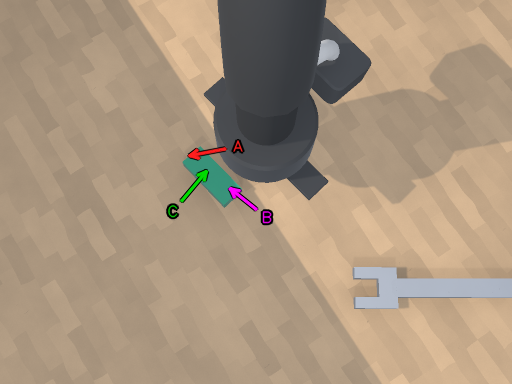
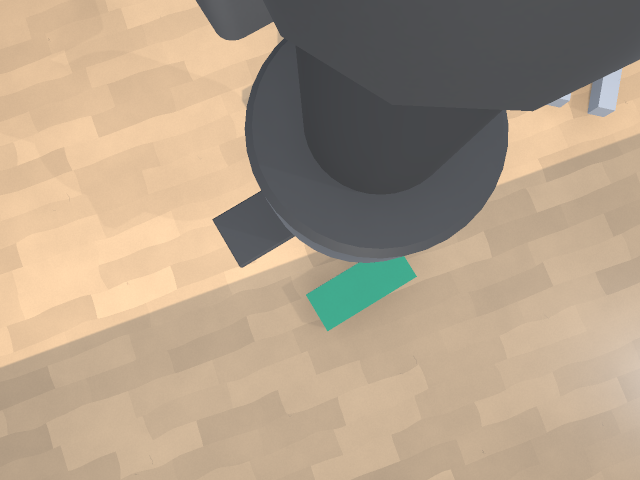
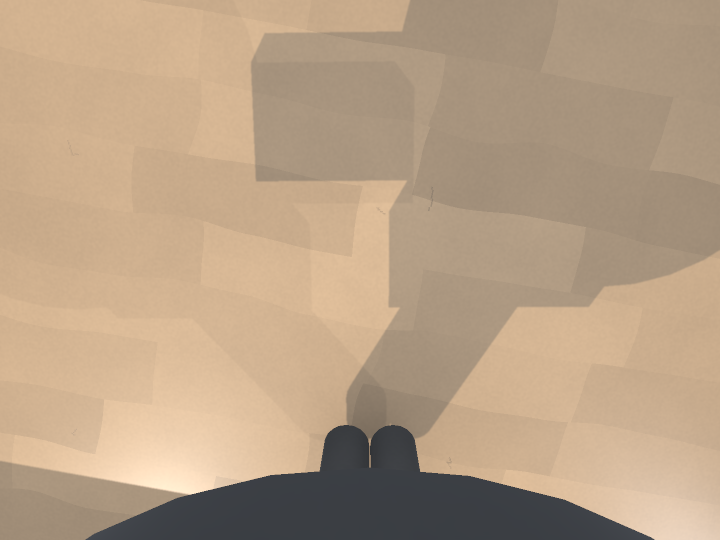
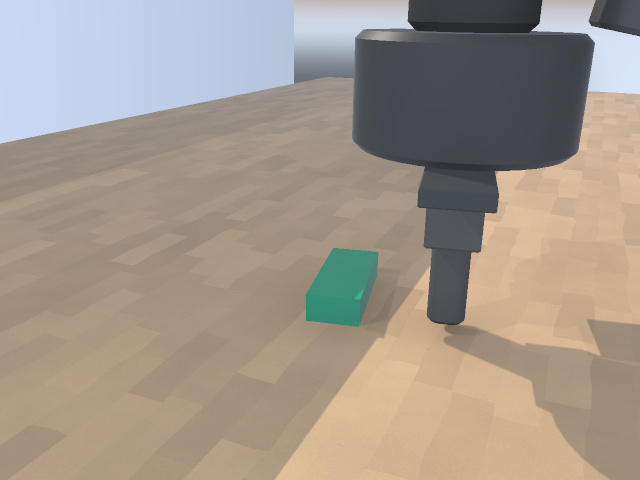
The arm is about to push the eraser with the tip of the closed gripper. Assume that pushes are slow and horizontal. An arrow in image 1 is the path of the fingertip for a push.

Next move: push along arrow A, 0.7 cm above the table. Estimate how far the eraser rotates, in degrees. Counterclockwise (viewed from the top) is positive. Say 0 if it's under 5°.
29
